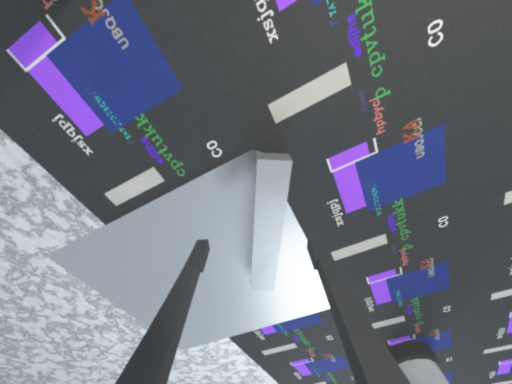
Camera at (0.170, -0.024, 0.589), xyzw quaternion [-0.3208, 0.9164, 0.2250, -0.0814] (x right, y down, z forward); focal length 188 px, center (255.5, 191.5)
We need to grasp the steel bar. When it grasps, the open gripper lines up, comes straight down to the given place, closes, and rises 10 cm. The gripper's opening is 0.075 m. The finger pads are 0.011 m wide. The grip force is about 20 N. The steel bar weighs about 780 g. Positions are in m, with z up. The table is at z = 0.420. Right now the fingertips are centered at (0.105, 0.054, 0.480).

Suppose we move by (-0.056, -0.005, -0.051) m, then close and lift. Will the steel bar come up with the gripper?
No

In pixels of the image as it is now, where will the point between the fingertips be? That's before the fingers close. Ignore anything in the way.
(300, 231)

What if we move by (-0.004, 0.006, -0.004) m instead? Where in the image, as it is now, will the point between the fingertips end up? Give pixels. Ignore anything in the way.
(257, 246)

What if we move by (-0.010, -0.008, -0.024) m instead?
(272, 223)

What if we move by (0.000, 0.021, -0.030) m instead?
(243, 233)

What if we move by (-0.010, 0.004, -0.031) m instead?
(263, 227)
